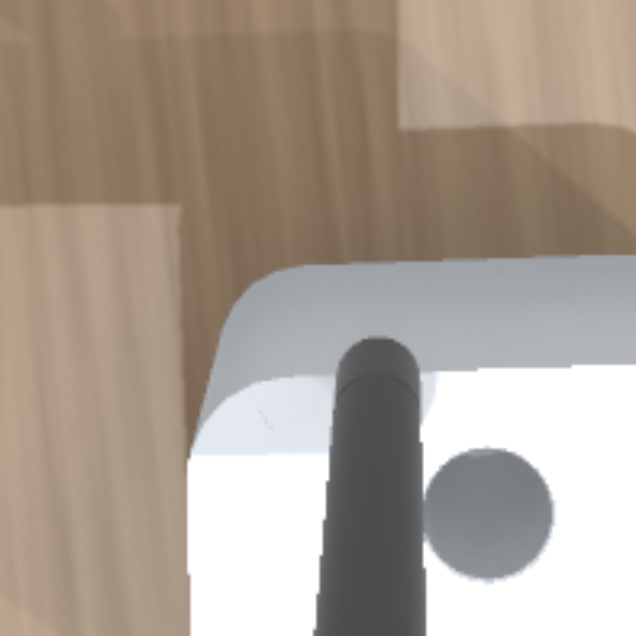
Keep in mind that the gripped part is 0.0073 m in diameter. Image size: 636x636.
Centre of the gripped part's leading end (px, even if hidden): (378, 374)
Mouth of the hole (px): (487, 514)
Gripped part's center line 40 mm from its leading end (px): (371, 595)
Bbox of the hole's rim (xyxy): [422, 449, 552, 580]
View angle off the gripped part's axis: 20 degrees
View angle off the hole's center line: 24 degrees
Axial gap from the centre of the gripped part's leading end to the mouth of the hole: 0 mm
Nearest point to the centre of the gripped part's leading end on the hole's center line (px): (487, 515)
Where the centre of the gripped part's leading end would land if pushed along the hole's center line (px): (378, 374)
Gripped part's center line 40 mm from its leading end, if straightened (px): (371, 593)
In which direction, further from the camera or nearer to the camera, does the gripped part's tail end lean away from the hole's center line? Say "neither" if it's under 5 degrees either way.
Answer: neither
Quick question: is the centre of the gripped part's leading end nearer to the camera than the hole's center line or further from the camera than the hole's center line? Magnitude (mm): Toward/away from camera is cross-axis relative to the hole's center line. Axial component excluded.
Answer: Nearer, 13 mm
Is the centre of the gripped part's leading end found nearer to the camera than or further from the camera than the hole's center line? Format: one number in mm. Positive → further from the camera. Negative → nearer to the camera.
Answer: -13
